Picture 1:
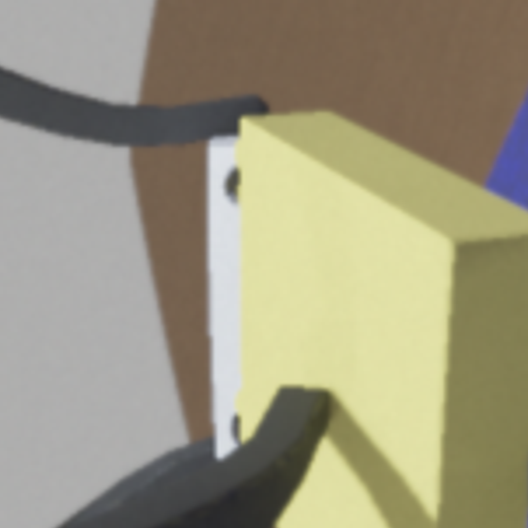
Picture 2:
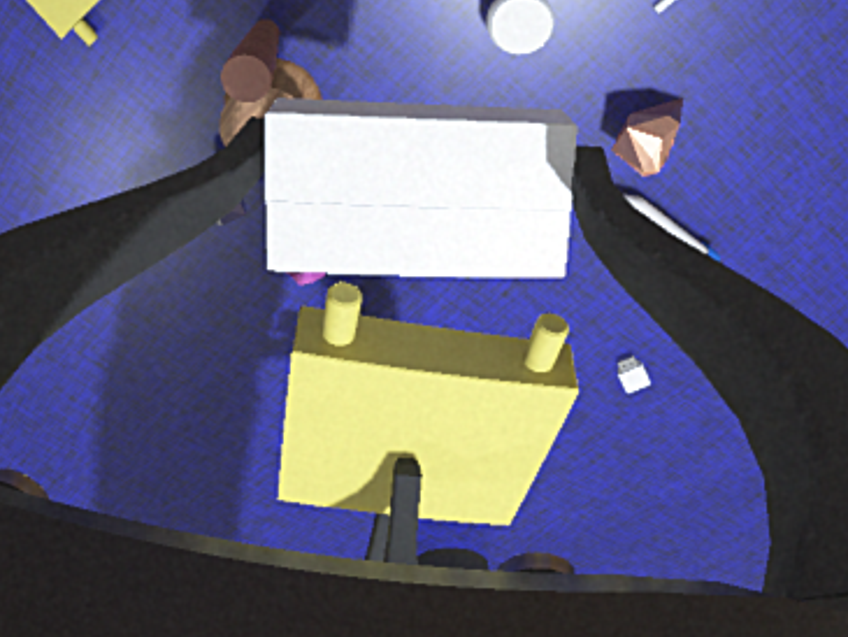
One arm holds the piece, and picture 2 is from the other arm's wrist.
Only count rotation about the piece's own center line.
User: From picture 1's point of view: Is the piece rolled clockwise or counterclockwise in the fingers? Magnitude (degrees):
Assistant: Clockwise, 2 degrees
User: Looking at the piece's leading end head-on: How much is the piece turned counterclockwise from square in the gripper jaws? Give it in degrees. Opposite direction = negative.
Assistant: 2
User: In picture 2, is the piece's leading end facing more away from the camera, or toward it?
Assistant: Toward
